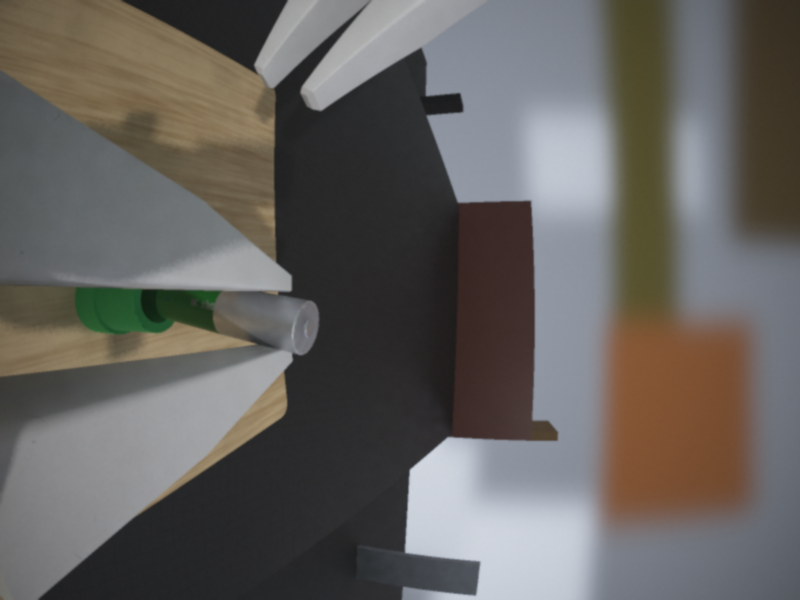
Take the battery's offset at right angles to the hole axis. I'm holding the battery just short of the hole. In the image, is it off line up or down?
up

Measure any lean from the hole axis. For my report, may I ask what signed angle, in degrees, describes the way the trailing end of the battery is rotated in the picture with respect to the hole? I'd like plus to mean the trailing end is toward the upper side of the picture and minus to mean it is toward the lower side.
-9°
